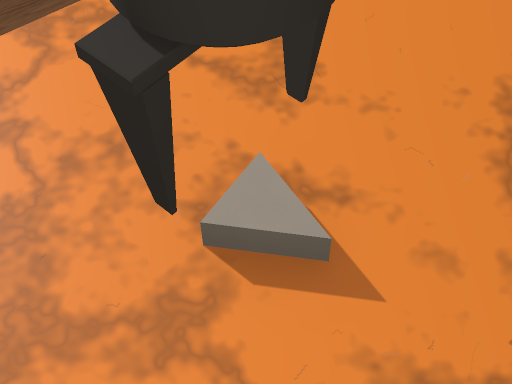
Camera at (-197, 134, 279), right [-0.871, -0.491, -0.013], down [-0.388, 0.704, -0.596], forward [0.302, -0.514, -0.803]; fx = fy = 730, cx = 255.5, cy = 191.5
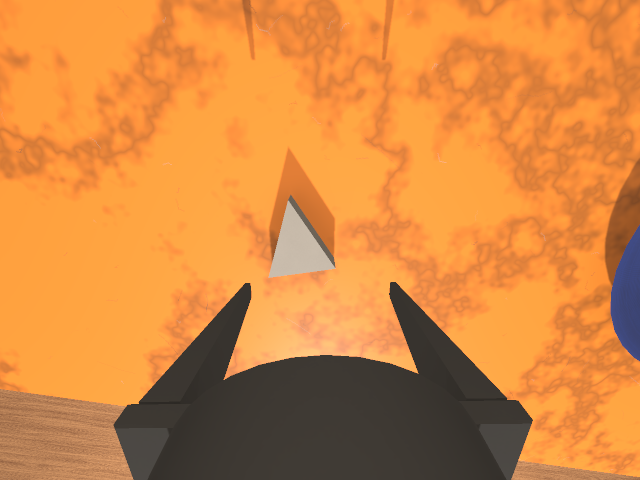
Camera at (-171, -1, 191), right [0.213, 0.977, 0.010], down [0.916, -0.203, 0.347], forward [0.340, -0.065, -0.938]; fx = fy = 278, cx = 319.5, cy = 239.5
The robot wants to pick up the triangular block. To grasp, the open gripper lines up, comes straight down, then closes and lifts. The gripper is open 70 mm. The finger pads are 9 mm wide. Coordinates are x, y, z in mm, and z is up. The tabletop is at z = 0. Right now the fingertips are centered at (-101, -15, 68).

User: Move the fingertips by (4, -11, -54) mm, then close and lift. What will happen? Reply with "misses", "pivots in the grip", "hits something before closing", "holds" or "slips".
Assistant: holds

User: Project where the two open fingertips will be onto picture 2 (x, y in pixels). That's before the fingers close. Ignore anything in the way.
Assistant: (254, 257) and (355, 256)

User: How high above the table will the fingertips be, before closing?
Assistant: 14 mm

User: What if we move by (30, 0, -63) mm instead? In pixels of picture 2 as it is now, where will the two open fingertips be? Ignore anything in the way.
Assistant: (281, 280) and (374, 280)

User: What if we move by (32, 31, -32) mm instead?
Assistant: (323, 296) and (431, 295)
